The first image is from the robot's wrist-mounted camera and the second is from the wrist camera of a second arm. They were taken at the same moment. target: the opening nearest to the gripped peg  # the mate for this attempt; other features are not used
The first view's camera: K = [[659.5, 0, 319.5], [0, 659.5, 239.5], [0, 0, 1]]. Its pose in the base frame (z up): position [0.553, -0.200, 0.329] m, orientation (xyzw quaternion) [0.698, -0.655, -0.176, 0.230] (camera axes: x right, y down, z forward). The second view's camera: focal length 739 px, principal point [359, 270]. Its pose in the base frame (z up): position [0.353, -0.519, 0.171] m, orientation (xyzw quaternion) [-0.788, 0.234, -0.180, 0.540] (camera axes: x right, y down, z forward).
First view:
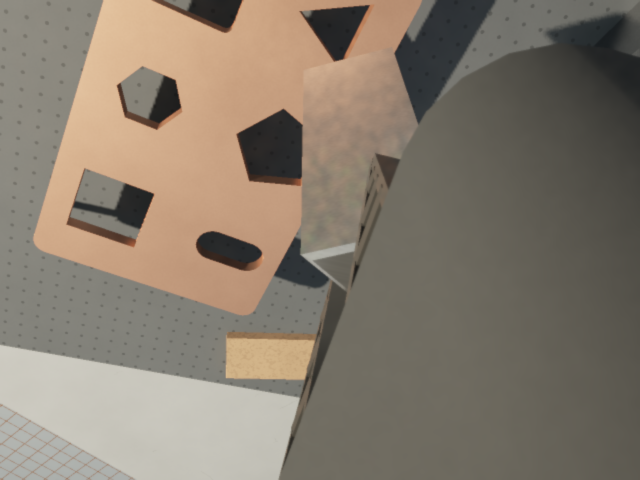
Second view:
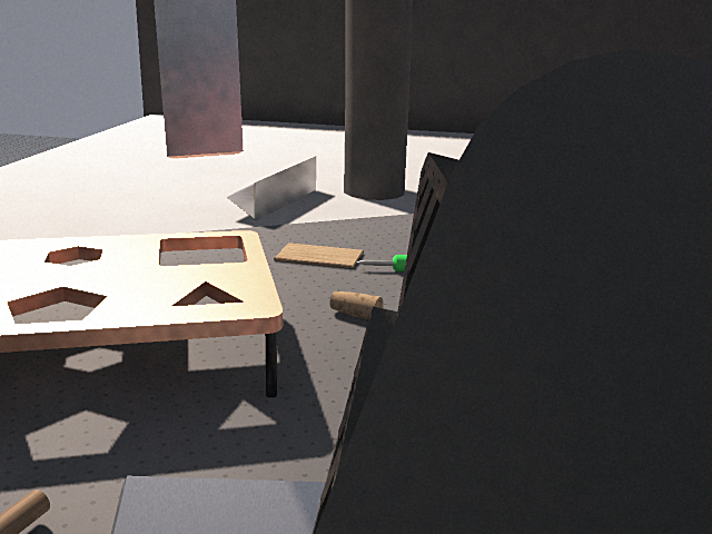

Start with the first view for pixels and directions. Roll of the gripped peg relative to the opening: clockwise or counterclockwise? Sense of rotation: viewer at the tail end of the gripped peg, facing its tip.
counterclockwise
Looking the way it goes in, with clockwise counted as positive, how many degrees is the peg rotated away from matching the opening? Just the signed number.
-10
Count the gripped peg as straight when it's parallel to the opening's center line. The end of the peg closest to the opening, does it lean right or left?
It leans right.
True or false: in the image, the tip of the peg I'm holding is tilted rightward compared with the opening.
True
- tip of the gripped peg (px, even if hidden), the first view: [353, 81]
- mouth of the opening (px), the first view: [338, 29]
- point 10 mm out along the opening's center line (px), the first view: [340, 36]
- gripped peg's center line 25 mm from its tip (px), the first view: [357, 109]
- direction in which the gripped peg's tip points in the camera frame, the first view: [-0.01, -0.56, 0.83]
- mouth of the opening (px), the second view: [207, 296]
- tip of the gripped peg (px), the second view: [201, 153]
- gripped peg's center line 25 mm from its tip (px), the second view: [197, 91]
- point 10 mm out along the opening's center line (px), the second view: [206, 275]
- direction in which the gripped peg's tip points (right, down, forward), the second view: [0.00, 0.95, 0.33]
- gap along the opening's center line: 64.6 mm
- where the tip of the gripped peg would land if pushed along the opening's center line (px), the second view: [207, 296]
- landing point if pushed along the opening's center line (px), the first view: [338, 29]
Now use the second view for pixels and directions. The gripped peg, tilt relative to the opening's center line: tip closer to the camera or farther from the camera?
closer
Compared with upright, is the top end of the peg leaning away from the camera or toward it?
away
